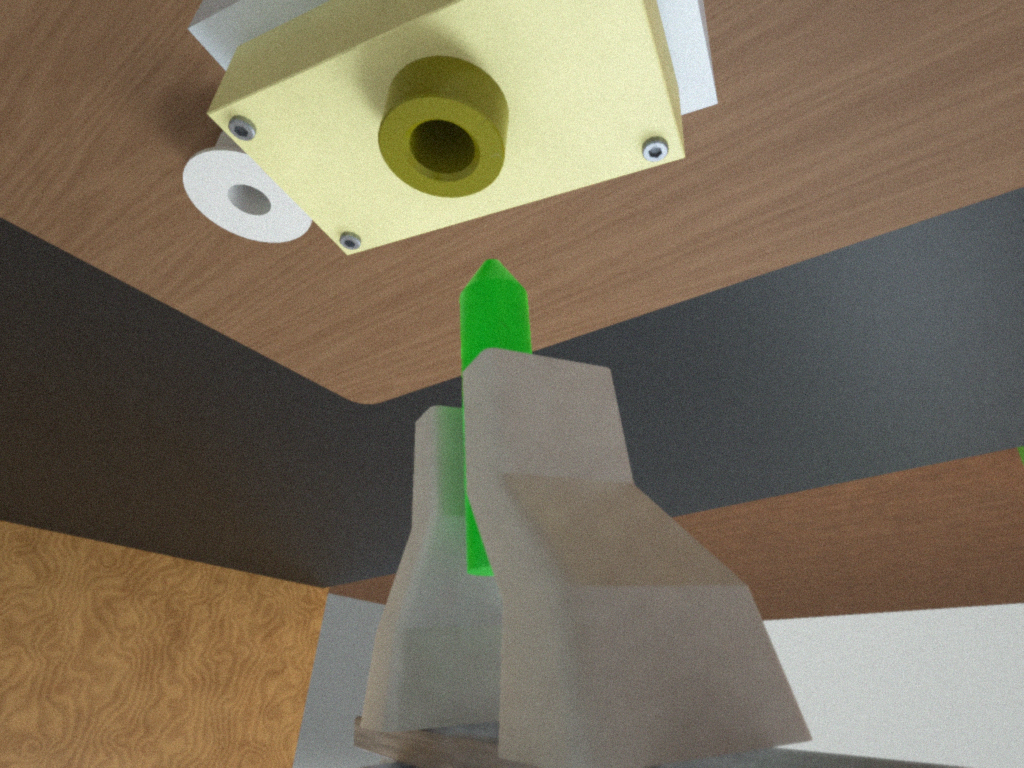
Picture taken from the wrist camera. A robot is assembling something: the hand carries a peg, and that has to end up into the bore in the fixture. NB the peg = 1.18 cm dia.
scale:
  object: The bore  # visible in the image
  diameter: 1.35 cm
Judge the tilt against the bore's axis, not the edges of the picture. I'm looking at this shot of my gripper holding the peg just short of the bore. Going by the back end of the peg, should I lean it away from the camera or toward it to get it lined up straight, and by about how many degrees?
Toward the camera, 3.7°
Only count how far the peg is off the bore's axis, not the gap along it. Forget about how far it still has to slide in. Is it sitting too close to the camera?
Yes
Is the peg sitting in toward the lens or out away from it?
in
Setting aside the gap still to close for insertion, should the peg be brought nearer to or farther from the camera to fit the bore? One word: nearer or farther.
farther
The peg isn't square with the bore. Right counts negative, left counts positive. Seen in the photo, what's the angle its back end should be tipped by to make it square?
7.9°
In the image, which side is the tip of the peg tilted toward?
Left
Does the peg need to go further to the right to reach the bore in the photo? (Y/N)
N
